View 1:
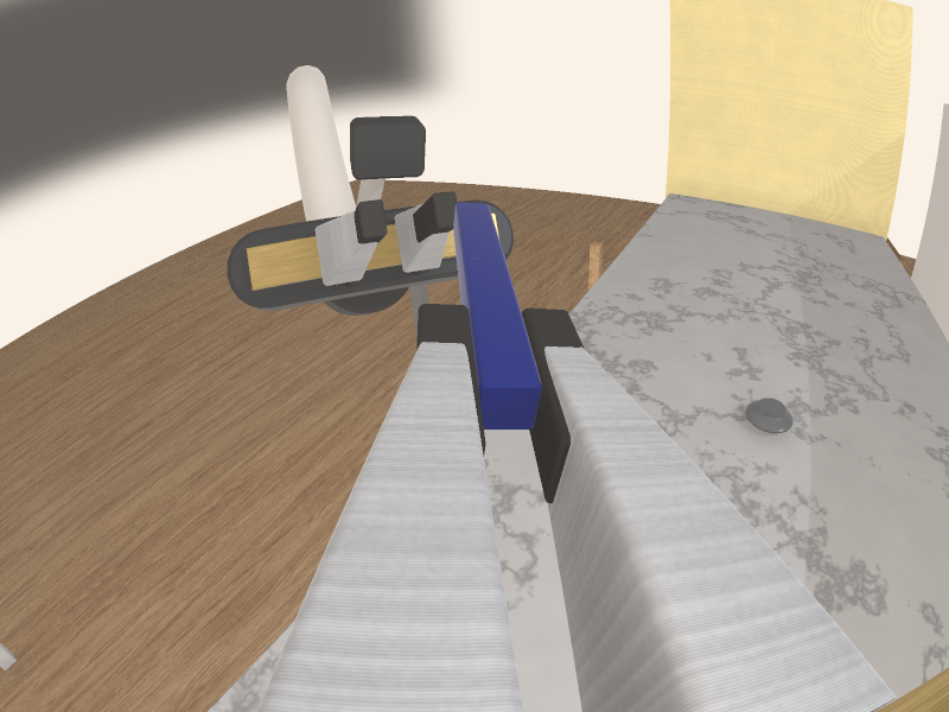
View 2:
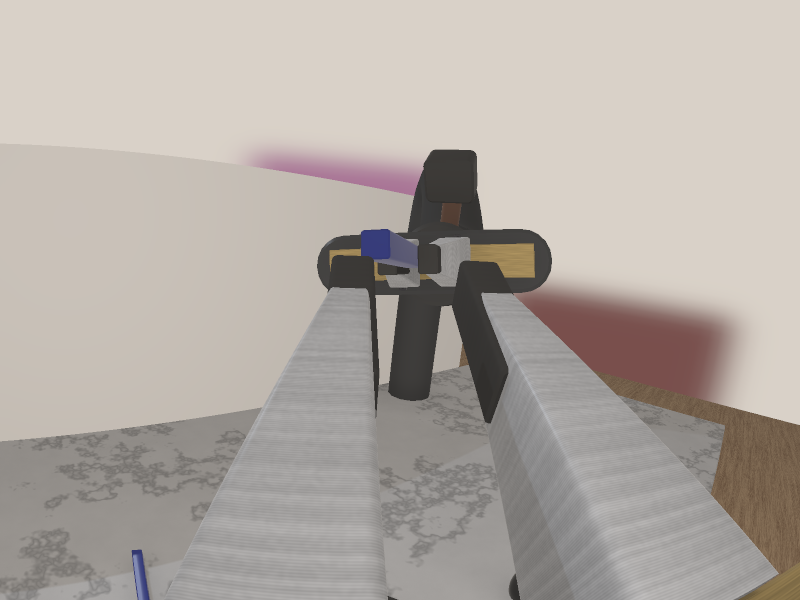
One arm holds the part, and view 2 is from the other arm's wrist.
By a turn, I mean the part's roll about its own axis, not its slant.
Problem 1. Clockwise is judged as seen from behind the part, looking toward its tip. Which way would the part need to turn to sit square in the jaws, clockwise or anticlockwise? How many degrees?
0 degrees

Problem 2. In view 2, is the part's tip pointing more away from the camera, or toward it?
Toward
